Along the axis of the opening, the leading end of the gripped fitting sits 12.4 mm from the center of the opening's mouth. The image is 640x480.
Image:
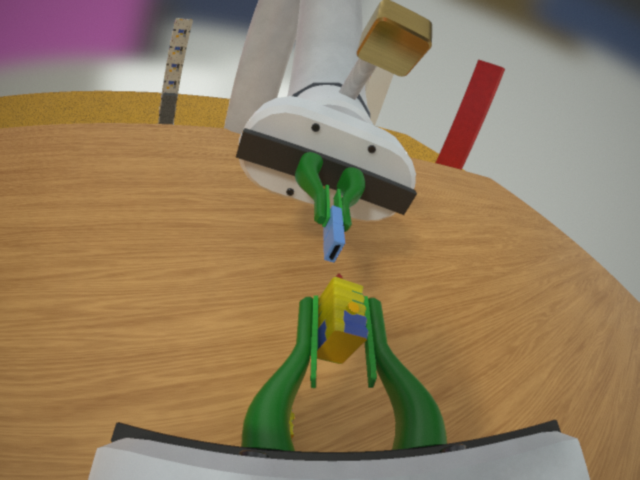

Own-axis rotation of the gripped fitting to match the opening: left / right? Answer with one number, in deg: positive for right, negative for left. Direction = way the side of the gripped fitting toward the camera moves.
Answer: -3
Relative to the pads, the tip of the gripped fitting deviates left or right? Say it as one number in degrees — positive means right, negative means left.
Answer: 0
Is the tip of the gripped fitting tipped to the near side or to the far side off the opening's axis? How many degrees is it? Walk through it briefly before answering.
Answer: If it were straight, the gripped fitting would be seen about 44° from end-on
It's seen about 44° from end-on
Its tail end leans 44 - 44 = 0°
Answer: 0 degrees
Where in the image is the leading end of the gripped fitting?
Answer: (336, 276)
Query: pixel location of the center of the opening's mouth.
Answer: (334, 252)
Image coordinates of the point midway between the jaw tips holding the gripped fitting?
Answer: (340, 301)
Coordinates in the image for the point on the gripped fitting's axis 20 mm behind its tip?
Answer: (337, 320)
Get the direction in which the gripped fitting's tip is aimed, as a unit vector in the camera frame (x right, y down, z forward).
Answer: [0.01, -0.62, 0.78]
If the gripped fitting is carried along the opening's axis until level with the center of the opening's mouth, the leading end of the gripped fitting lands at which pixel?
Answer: (335, 254)
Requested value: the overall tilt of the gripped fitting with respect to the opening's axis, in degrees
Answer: 1
